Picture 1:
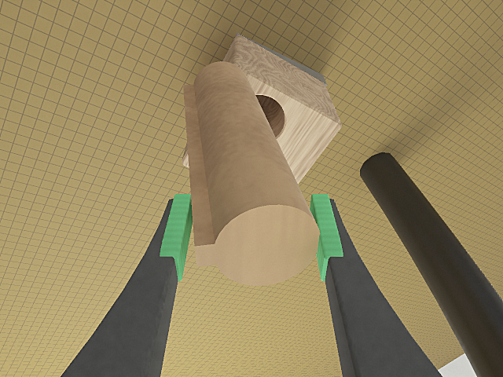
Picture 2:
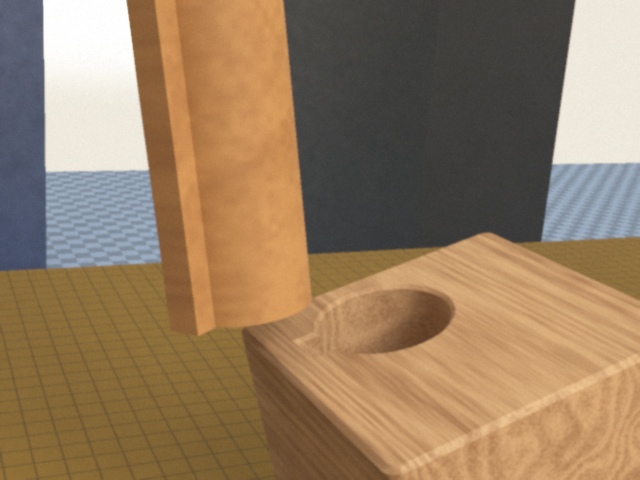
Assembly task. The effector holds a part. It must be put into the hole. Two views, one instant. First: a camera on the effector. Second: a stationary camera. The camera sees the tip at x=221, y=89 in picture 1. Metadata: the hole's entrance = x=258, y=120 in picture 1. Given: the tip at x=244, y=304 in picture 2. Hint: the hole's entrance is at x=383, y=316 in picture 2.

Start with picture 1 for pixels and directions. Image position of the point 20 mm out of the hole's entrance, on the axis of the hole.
x=259, y=135
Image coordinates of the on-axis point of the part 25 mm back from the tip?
x=226, y=106
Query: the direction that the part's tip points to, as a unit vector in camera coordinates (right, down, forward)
[-0.17, -0.56, 0.81]
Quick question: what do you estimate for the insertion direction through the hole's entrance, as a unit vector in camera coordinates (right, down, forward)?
[0.00, -0.58, 0.81]
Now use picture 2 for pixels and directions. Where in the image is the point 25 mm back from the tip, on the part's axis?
x=233, y=204
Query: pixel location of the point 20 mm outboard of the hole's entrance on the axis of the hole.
x=372, y=244
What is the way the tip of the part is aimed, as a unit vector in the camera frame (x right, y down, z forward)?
[0.09, 0.96, 0.25]
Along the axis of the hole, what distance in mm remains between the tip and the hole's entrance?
11.5 mm
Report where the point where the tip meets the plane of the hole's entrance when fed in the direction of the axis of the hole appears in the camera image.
x=254, y=344
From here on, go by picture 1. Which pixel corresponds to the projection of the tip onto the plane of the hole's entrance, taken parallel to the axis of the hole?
x=222, y=82
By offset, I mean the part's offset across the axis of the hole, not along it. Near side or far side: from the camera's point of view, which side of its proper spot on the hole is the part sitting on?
Near side
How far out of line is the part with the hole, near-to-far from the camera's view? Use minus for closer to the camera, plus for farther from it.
-23.6 mm
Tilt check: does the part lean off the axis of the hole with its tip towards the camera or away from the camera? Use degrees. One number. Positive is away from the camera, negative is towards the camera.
1
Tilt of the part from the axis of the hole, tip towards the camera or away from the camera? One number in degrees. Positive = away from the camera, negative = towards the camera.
1
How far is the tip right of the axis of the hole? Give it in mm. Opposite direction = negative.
-23.4
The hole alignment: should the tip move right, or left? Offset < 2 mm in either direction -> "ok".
Right
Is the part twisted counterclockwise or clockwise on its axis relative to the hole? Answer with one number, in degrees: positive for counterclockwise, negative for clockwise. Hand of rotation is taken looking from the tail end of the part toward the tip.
29
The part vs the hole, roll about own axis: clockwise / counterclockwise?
Counterclockwise
